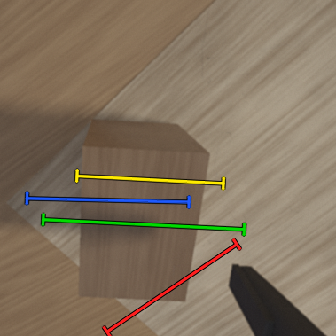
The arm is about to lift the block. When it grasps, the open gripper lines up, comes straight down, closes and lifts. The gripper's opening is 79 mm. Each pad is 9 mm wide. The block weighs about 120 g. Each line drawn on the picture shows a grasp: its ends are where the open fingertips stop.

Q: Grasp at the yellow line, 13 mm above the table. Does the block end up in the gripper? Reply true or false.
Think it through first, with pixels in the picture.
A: Open fingertips: (77, 175) and (223, 183)
Way in: clear.
The fingers overlap it by 49 mm from their tips.
Width at the pads: 47 mm
Once gripped, the pads press on it head-on.
Weight: about 120 g
Center of mass: (133, 200), 5 mm horizontally from the middle of where it's gripped
The pads can hold that.
Answer: true
